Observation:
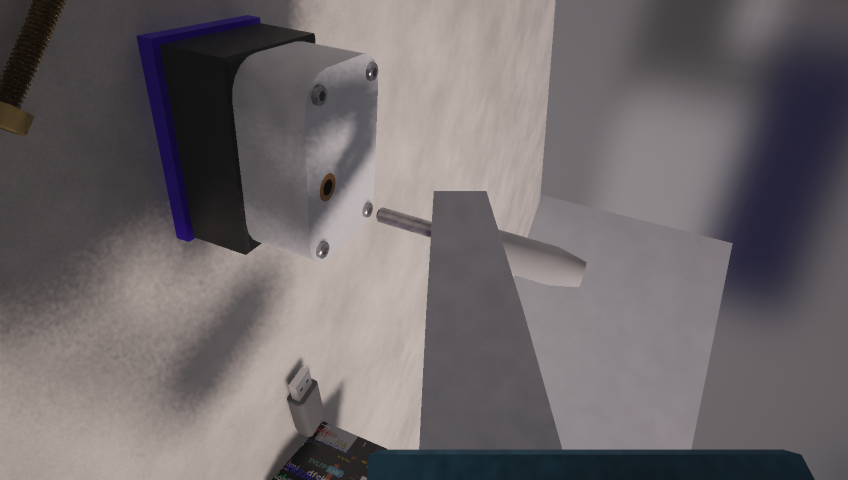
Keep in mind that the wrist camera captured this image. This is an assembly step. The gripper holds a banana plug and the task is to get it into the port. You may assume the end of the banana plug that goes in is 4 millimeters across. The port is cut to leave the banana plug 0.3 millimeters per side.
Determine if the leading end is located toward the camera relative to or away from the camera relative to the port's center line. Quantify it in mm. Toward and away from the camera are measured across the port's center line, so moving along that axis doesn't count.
2.5 mm toward
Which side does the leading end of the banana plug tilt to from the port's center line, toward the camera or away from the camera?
Toward
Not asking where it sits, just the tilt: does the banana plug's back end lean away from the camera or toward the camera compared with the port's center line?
Away
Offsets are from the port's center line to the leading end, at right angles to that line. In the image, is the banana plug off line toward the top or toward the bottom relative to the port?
Toward the bottom
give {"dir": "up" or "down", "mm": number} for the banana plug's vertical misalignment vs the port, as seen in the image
{"dir": "down", "mm": 3.1}
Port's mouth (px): (327, 187)
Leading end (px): (378, 213)
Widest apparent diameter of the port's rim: 17 px
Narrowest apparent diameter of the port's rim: 8 px
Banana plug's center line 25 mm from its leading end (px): (469, 241)
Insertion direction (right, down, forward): [-0.92, -0.27, 0.28]
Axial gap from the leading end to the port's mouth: 17.5 mm
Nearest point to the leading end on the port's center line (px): (385, 203)
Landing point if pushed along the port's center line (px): (320, 197)
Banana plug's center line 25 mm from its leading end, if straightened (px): (468, 240)
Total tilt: 3°
